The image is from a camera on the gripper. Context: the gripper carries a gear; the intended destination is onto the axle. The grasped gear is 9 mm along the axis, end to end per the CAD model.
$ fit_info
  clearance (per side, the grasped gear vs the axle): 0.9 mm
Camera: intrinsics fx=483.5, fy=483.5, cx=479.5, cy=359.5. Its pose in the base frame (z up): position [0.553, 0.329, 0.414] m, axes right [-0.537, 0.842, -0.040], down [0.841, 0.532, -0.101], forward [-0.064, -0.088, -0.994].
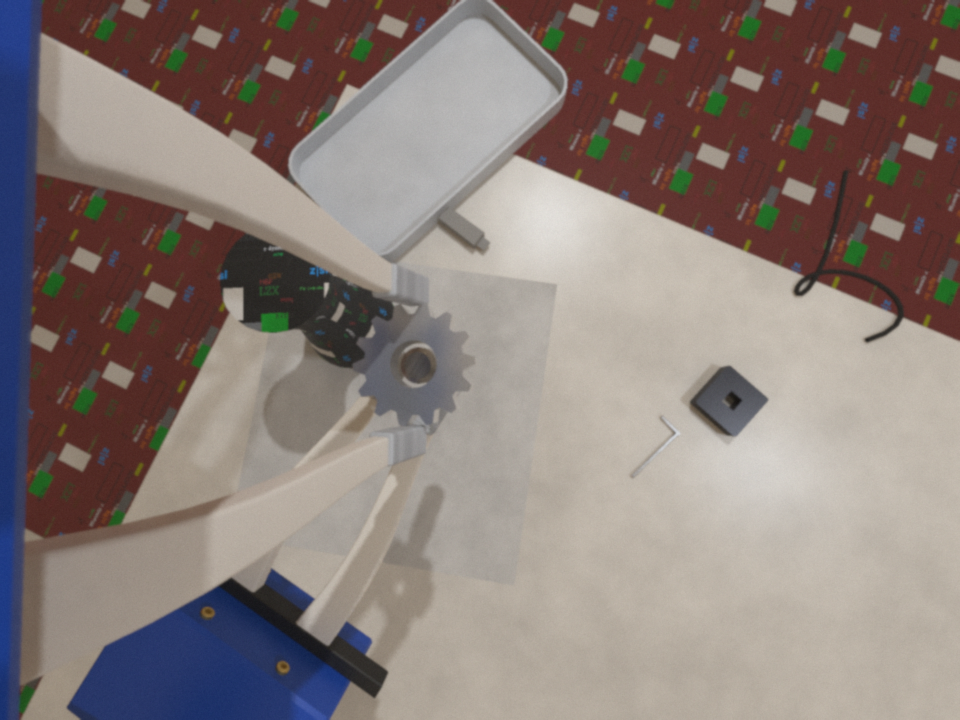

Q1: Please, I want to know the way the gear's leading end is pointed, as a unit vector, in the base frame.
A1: [-0.05, 0.02, -1.00]
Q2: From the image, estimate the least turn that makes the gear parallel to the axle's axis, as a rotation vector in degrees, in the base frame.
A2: [-1, 2, 0]
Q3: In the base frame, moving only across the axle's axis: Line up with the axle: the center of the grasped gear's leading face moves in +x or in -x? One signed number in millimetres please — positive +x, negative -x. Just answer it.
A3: 1.4
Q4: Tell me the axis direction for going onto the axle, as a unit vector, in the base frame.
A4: [-0.10, 0.00, -1.00]
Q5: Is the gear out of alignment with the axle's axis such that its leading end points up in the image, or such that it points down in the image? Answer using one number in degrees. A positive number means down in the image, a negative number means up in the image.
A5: 3
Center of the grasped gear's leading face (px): [419, 365]
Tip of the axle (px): [417, 365]
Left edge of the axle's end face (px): [404, 365]
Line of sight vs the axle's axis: 13°
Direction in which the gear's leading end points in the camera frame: [0.09, 0.07, 0.99]
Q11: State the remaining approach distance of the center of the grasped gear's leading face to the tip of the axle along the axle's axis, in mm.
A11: Hard to tell from nearly end-on: about 6 to 25 mm. A side view would settle it.
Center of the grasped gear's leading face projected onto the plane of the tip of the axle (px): [425, 365]
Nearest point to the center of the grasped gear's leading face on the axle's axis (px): [411, 365]
